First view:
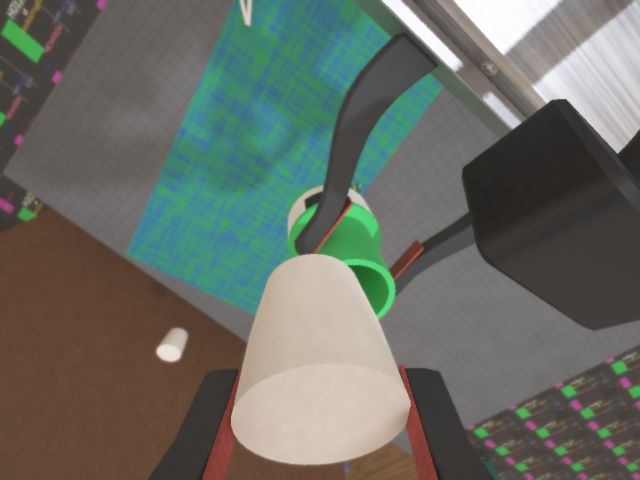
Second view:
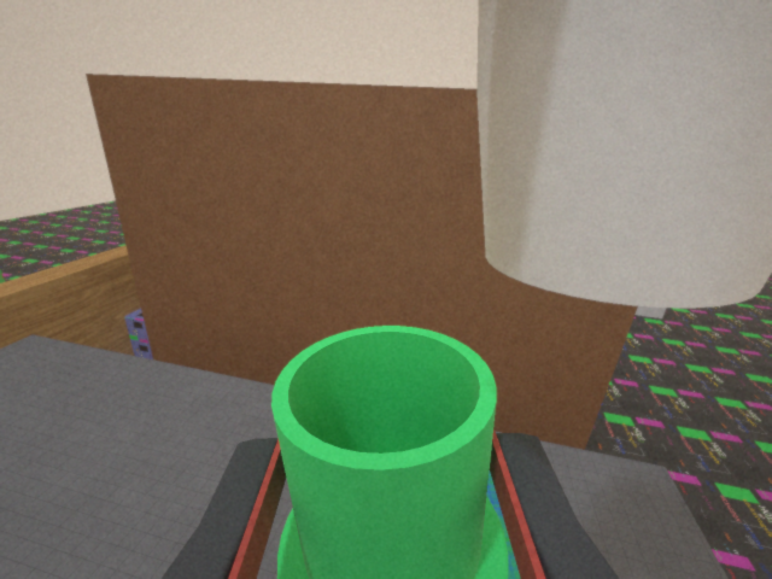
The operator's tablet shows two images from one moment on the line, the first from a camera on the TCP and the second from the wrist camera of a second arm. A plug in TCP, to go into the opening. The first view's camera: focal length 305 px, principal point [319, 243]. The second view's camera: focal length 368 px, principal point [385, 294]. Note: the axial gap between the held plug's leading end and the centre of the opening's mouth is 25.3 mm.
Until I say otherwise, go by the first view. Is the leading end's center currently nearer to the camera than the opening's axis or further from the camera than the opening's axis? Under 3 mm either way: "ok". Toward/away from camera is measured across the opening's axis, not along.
nearer

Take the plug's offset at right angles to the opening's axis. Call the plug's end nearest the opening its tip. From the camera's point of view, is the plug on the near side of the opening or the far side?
The near side.

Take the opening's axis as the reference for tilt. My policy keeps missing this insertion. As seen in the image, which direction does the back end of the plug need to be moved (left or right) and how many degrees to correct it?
Right, 2 degrees

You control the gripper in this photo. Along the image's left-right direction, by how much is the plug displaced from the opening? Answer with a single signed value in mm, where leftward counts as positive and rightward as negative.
+12.9 mm

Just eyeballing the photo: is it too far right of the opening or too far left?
It's too far left.

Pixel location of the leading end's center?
[312, 292]

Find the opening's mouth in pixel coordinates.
[349, 297]

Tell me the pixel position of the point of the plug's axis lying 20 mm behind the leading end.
[316, 344]

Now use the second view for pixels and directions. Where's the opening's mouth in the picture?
[383, 378]

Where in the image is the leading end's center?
[603, 260]

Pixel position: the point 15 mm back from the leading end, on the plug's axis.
[630, 130]

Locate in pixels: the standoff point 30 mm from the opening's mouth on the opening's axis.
[375, 214]

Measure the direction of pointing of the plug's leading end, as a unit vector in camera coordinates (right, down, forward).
[0.02, 0.92, 0.38]

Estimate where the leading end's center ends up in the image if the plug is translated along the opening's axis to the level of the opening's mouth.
[570, 416]

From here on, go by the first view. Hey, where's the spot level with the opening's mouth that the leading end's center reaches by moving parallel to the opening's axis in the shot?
[307, 249]

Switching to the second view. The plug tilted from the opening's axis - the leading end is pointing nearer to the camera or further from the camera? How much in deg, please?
2° nearer
